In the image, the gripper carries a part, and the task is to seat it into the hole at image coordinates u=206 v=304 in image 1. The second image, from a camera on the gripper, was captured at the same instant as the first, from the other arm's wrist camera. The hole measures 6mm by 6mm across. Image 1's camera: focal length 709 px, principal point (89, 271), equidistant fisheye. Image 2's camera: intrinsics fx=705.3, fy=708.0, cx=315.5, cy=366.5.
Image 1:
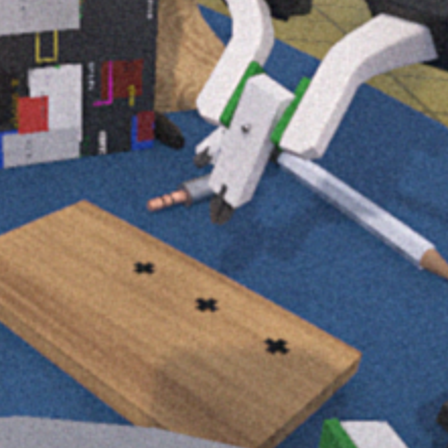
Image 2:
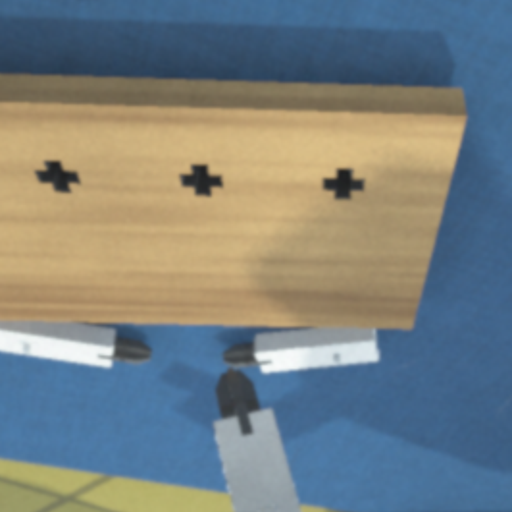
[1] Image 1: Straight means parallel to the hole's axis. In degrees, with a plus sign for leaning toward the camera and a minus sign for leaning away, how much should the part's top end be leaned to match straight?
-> -10°

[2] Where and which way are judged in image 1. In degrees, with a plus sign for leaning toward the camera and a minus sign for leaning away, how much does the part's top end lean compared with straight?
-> +10°

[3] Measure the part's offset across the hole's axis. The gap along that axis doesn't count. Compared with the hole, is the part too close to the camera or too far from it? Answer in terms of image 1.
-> Too close

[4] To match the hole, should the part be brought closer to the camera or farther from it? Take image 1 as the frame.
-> Farther

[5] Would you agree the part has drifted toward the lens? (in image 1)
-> Yes

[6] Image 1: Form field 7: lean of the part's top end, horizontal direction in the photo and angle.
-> Right, 13°

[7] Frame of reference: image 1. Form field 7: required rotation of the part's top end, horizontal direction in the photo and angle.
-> Left, 13°
